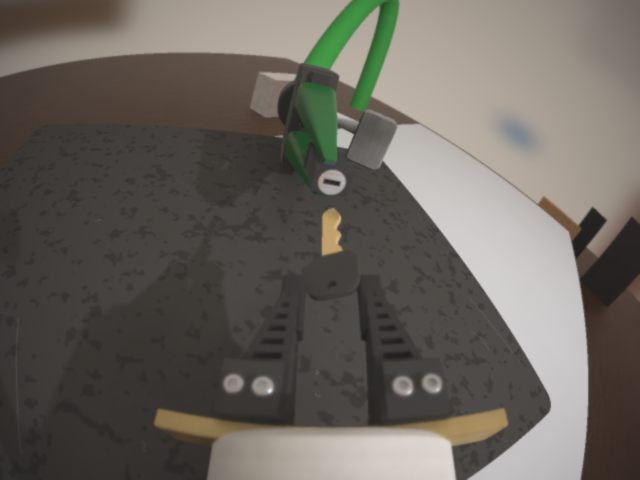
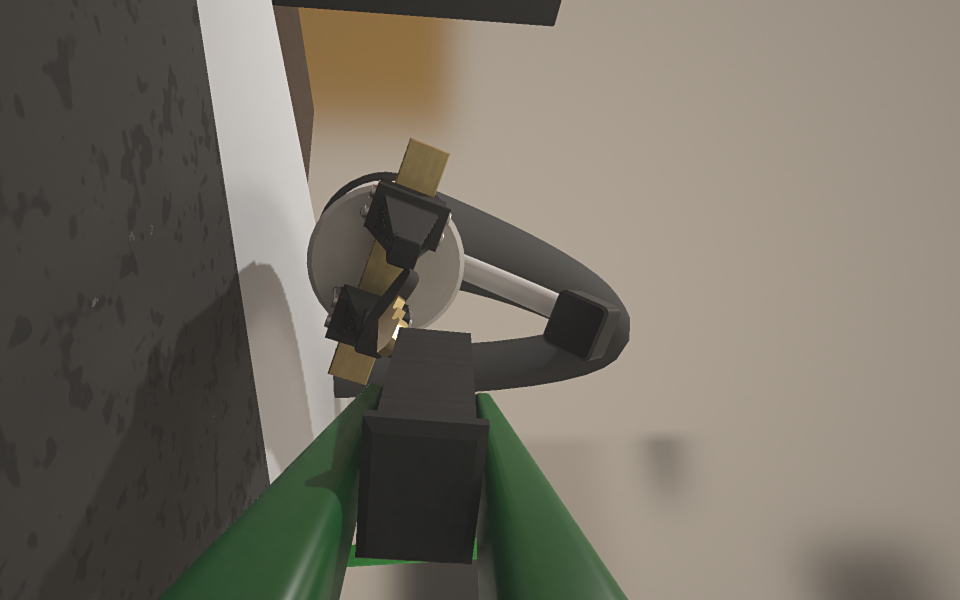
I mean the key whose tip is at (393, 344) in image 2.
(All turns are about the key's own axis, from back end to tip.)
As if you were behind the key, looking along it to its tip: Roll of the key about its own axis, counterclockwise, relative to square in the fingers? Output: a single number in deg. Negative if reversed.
18.1
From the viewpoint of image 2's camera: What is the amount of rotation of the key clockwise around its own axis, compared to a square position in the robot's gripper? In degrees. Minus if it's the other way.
18.1
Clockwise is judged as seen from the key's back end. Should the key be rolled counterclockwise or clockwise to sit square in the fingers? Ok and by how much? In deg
Clockwise, 18.1°
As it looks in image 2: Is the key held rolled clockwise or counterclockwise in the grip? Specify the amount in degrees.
Clockwise, 18.1°
